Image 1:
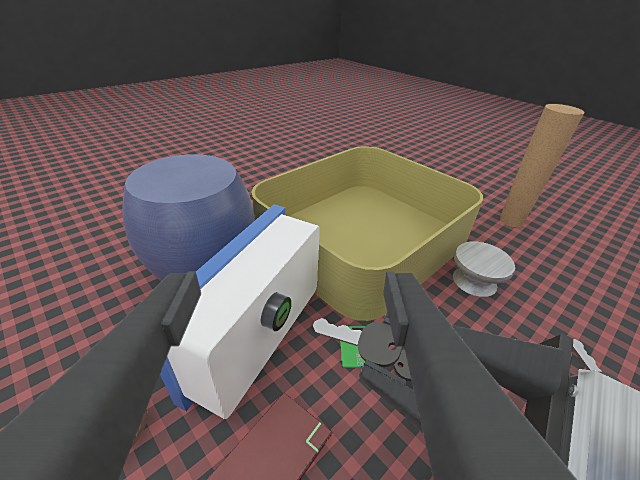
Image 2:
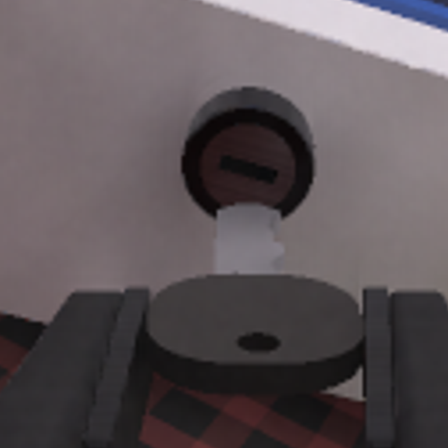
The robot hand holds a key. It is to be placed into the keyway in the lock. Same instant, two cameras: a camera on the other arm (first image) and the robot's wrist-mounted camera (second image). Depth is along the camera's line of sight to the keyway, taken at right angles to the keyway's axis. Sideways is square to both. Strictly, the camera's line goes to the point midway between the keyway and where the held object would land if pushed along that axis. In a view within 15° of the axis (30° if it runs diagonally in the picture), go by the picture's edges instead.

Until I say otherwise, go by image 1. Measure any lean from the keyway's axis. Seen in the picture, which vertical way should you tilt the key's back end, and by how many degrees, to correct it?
Down, 6°

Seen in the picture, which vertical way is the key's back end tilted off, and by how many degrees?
Up, 6°

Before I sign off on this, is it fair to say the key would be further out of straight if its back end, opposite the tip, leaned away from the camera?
No

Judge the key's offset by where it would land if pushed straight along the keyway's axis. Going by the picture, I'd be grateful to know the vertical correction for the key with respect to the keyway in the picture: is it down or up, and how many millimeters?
Down, 2 mm

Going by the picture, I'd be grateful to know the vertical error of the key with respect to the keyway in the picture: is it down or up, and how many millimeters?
Up, 2 mm

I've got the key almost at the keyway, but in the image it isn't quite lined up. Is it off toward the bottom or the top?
top

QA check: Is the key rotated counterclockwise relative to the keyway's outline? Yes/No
Yes

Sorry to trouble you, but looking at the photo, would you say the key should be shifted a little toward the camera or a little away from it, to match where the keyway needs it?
away
